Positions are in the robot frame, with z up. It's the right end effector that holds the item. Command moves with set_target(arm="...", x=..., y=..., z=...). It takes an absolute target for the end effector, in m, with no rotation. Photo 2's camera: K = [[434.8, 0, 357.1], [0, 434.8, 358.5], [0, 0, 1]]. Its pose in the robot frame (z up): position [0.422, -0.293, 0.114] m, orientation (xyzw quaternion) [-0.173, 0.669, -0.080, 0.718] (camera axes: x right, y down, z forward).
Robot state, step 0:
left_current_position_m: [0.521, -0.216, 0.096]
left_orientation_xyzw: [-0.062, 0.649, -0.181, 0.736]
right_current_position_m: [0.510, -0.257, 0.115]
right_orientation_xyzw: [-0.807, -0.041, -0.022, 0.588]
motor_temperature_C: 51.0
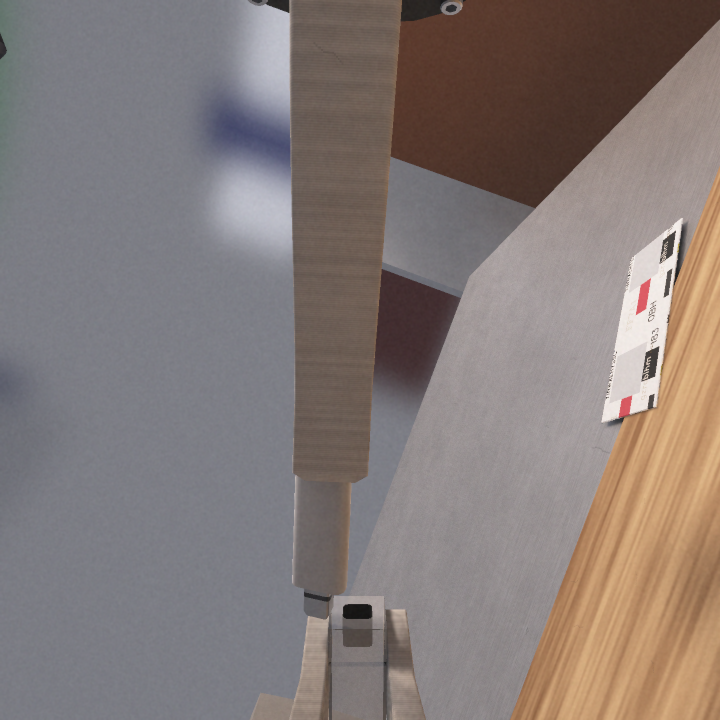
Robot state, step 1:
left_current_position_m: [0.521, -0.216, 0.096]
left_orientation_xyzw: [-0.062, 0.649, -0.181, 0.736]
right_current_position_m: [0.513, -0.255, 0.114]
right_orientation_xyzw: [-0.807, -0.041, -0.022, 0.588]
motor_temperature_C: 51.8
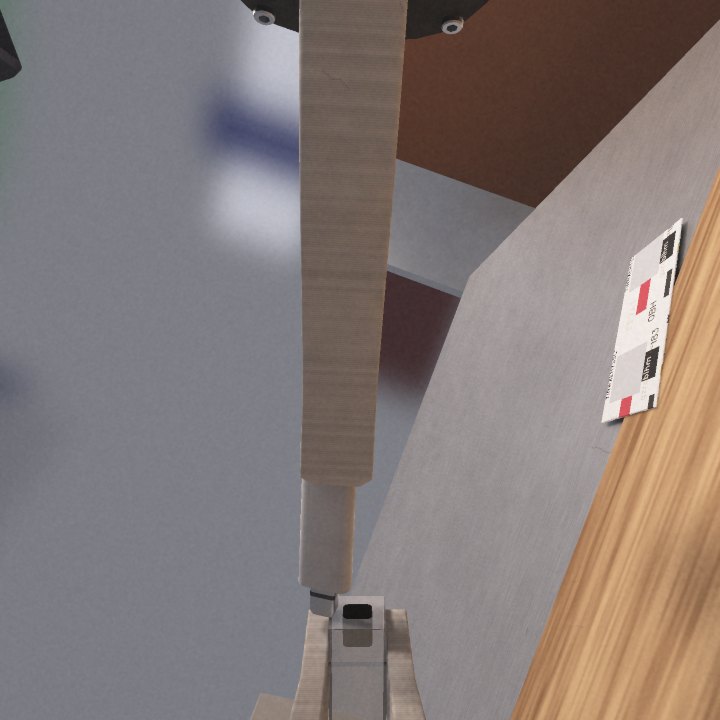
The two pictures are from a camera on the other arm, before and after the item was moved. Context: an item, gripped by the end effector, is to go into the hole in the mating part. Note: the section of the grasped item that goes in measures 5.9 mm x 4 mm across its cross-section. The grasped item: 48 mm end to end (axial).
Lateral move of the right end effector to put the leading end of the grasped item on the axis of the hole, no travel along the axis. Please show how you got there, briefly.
Now at [0.513, -0.255, 0.114]
Move by [0.001, -0.003, -0.007]
x: 0.513 + 0.001 = 0.514
y: -0.255 - 0.003 = -0.258
z: 0.114 - 0.007 = 0.107
=> set_target(arm="right", x=0.514, y=-0.258, z=0.107)
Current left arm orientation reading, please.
[-0.062, 0.649, -0.181, 0.736]
